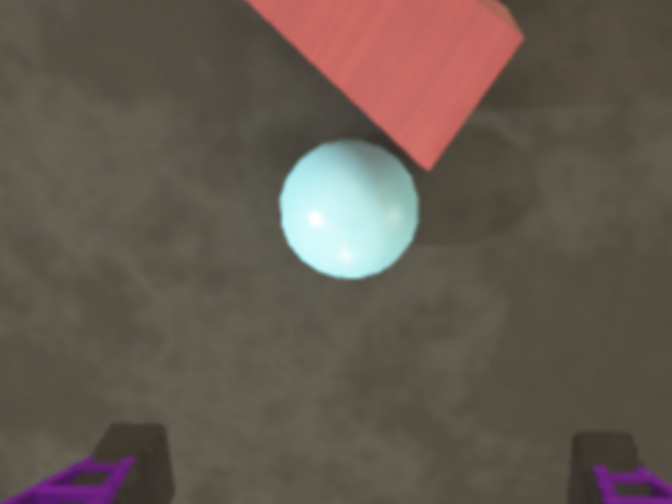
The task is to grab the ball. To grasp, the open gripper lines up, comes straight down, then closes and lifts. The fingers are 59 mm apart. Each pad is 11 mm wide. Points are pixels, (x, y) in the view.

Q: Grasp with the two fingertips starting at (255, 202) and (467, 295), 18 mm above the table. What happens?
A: It's held firmly, and lifts cleanly.
